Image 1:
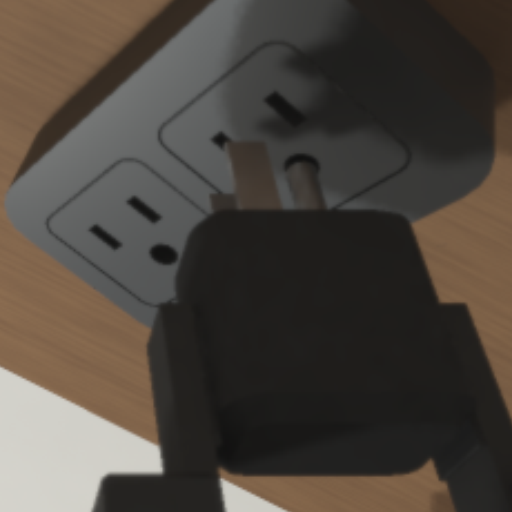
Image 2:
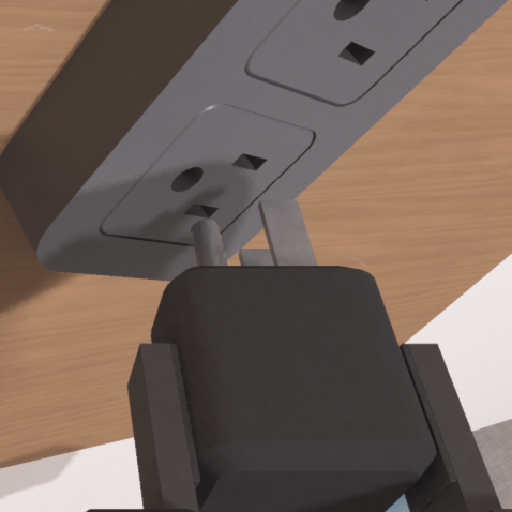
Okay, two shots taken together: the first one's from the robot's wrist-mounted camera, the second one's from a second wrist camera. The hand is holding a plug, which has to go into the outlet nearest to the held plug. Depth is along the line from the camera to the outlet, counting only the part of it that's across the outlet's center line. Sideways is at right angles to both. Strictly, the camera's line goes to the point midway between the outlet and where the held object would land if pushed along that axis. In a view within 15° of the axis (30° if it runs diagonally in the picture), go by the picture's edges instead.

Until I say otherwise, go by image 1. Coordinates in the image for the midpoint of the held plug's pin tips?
(264, 169)
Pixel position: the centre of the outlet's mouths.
(278, 147)
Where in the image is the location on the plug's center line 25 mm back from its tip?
(296, 291)
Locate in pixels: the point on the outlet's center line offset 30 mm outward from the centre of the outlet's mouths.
(249, 268)
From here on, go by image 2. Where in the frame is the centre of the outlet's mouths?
(207, 183)
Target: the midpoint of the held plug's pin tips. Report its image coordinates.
(237, 226)
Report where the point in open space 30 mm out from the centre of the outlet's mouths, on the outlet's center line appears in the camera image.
(298, 316)
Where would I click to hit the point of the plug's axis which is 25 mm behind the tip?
(266, 343)
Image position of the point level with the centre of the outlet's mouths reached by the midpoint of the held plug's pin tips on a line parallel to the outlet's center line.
(211, 189)
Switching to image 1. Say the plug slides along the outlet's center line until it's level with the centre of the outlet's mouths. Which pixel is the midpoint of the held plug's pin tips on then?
(273, 136)
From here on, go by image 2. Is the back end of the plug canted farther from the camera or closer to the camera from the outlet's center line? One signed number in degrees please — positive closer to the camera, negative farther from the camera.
15
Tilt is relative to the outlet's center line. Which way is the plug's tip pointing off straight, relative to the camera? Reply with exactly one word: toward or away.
away
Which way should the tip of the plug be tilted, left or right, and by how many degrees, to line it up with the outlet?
Left, 15 degrees
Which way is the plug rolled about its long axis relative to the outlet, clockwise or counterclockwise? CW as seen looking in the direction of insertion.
Counterclockwise
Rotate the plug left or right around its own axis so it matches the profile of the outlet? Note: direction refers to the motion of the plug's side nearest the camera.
Right
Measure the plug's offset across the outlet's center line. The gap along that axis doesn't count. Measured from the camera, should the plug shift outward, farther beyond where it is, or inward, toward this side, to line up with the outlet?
Inward
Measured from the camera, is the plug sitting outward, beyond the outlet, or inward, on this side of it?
Outward
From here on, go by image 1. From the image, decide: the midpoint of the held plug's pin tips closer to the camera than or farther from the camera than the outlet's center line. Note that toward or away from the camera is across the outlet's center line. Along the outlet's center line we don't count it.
Closer
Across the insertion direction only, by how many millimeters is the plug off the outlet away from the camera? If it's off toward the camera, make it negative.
-2 mm
